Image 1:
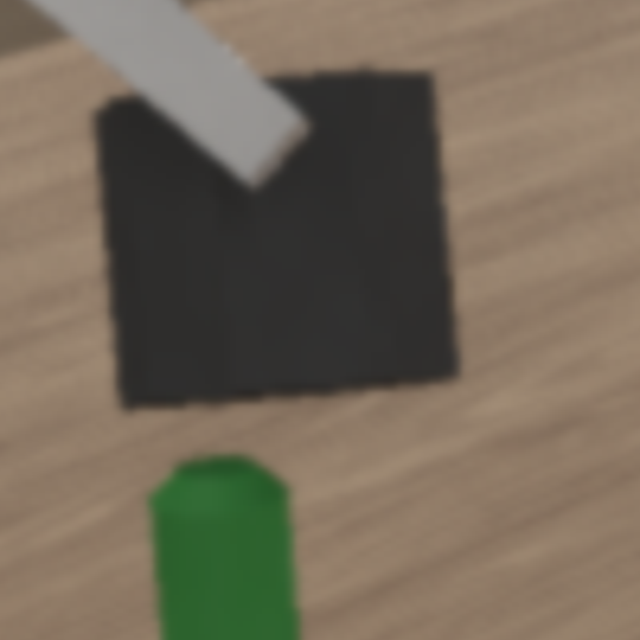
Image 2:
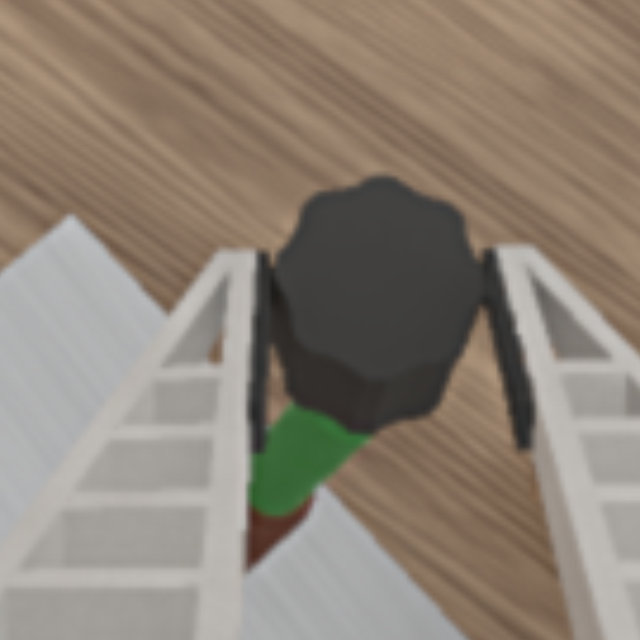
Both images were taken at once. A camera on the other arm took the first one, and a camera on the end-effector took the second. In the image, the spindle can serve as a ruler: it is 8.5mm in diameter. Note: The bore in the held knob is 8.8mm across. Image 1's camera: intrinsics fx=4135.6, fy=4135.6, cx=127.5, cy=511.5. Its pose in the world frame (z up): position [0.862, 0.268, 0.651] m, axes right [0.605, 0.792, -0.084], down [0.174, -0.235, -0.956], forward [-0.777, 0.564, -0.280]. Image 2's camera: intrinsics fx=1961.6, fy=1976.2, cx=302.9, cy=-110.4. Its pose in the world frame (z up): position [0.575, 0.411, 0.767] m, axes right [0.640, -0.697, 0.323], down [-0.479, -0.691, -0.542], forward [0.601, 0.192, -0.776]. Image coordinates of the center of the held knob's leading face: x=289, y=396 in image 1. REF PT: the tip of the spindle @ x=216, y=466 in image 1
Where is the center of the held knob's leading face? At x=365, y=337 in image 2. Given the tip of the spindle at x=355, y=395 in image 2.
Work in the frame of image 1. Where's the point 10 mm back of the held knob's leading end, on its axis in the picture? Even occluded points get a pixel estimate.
x=274, y=226
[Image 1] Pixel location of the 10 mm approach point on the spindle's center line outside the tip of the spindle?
x=203, y=301
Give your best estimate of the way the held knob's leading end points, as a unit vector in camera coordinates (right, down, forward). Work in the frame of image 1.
[0.09, 1.00, 0.00]
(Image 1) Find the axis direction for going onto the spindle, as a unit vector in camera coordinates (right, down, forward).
[0.08, 0.96, 0.28]
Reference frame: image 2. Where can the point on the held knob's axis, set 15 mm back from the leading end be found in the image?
x=378, y=285
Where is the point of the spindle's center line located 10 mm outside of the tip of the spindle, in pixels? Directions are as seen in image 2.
x=390, y=360
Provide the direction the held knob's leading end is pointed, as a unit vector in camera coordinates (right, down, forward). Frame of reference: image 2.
[-0.05, 0.52, 0.85]
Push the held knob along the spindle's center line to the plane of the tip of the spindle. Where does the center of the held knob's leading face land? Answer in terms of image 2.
x=351, y=351
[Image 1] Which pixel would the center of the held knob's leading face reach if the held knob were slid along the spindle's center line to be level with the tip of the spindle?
x=294, y=462
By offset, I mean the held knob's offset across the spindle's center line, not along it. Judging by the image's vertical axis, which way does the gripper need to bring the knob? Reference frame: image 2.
Down
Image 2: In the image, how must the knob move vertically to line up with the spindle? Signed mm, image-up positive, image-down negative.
-4.6 mm
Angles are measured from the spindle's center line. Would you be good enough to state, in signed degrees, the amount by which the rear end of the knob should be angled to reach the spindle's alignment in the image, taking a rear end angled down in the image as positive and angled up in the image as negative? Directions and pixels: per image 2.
-3.2°
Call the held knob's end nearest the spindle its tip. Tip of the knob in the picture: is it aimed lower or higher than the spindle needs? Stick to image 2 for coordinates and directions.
higher
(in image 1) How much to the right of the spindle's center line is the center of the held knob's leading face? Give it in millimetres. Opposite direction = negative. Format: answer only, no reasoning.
4.6
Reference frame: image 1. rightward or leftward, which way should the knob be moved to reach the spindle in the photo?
leftward
